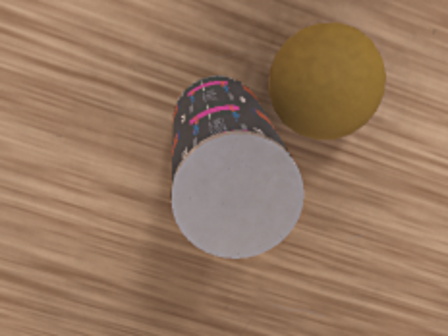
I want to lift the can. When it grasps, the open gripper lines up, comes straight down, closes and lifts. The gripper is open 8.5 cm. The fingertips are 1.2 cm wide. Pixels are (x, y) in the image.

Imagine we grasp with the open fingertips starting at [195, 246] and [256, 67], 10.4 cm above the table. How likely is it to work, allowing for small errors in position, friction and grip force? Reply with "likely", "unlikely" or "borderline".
likely
